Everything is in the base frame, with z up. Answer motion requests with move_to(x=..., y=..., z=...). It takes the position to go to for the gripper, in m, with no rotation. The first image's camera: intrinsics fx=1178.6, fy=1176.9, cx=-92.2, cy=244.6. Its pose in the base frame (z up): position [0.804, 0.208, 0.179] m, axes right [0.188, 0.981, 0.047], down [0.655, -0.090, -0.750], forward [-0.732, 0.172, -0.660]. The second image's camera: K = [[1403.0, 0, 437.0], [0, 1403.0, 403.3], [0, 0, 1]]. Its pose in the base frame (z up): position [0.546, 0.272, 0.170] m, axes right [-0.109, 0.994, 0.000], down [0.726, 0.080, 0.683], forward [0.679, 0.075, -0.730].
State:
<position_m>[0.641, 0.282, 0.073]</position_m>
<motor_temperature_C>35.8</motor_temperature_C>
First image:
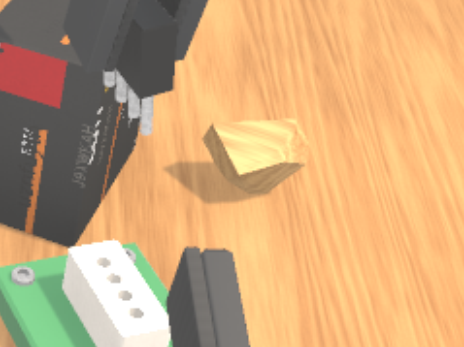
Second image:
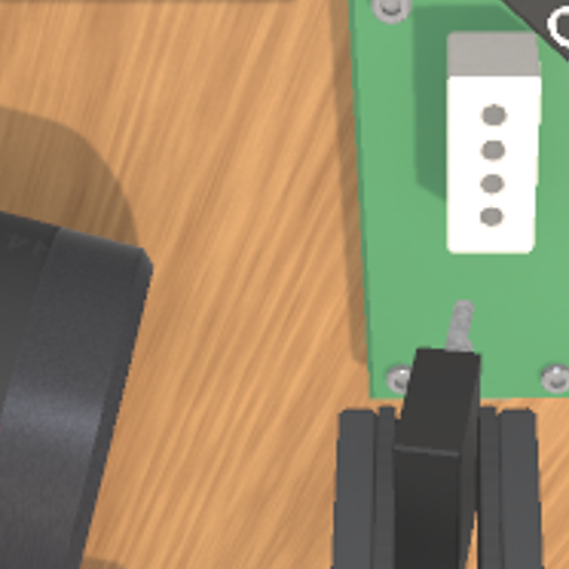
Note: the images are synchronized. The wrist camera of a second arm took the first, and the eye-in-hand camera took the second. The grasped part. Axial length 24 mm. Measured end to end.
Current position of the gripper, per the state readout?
[0.641, 0.282, 0.073]
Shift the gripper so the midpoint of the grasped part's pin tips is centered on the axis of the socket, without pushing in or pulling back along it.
move_to(x=0.644, y=0.287, z=0.073)
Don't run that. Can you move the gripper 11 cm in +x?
move_to(x=0.751, y=0.282, z=0.073)
